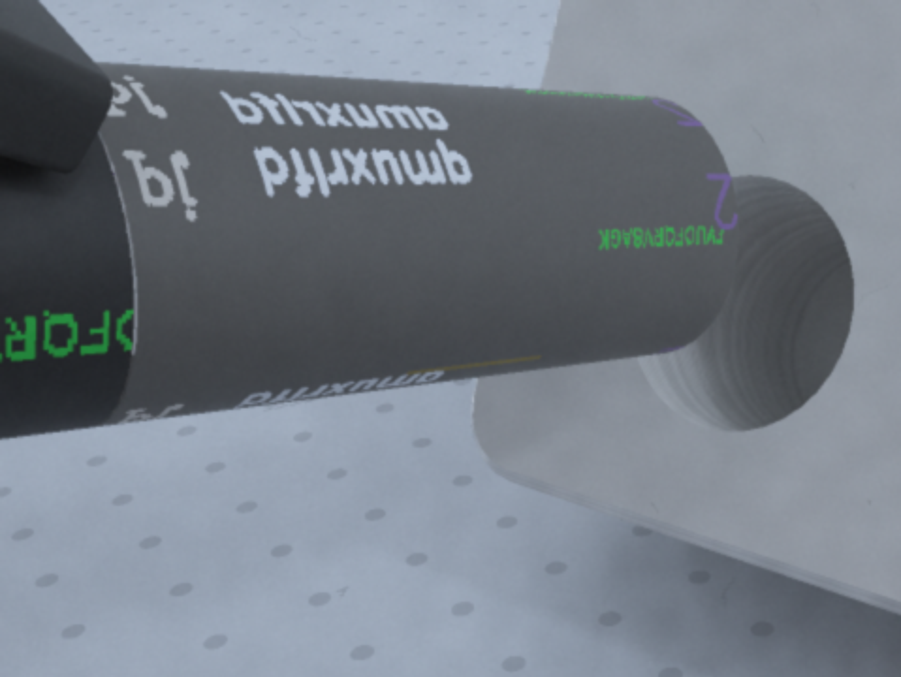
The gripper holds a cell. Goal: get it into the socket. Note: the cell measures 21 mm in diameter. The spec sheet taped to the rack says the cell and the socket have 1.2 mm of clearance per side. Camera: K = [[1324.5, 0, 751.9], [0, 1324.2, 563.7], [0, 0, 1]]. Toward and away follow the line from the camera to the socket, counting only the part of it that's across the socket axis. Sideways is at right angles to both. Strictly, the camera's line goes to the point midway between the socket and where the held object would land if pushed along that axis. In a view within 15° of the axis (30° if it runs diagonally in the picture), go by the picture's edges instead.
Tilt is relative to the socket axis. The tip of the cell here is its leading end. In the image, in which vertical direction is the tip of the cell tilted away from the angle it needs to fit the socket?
Up
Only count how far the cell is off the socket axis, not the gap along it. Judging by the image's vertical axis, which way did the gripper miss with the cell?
Up
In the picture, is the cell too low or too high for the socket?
It's too high in the picture.
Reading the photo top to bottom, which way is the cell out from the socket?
Toward the top
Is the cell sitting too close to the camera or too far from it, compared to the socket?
Too far
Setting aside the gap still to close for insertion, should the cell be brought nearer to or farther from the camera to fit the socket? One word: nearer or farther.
nearer
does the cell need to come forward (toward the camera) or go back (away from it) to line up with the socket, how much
forward, 3.4 mm
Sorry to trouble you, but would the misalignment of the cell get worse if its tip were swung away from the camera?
No
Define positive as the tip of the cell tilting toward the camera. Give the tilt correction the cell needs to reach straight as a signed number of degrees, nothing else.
-10
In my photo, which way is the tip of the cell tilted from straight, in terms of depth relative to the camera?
Toward the camera
